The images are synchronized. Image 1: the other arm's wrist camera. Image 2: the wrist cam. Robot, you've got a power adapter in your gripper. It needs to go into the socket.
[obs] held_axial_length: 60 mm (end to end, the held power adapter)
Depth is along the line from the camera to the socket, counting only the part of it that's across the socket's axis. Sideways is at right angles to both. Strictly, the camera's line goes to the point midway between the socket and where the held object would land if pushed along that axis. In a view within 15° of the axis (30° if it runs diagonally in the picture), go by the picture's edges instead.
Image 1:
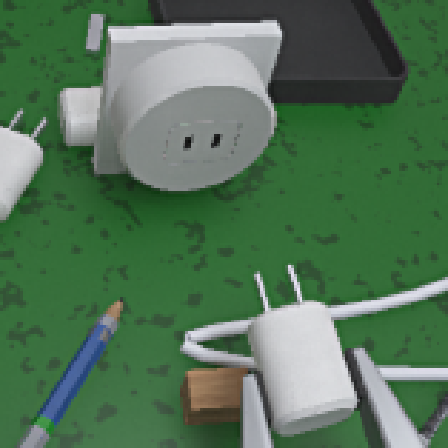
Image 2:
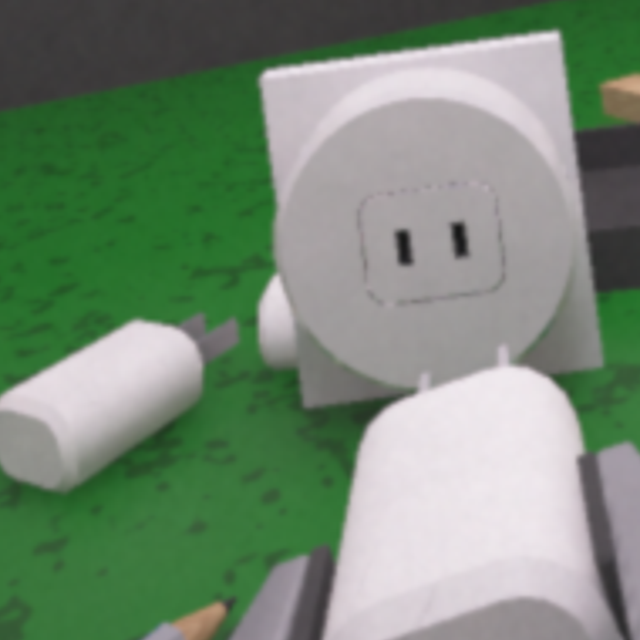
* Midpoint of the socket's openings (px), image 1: x=202, y=142
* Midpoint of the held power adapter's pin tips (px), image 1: x=272, y=272
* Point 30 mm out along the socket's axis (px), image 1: x=220, y=196
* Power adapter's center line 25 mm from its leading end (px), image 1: x=290, y=331
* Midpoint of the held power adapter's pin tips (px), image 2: x=470, y=377
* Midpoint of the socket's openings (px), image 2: x=432, y=243
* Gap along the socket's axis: 70.9 mm
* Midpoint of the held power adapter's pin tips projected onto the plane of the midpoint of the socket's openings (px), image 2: x=468, y=219
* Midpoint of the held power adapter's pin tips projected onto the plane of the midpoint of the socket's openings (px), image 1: x=223, y=133
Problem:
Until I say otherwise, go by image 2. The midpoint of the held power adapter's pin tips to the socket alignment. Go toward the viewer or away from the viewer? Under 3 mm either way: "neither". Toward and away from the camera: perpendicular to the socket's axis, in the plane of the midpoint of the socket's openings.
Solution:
Away
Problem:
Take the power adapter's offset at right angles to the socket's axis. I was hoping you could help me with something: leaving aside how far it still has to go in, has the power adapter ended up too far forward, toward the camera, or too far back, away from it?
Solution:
forward
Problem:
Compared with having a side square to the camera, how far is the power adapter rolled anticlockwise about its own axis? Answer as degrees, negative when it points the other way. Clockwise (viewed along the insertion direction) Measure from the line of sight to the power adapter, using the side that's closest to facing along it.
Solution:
19
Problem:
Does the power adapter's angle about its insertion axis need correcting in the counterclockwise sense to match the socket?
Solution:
No.
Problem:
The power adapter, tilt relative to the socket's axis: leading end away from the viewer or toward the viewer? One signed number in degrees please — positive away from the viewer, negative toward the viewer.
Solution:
0
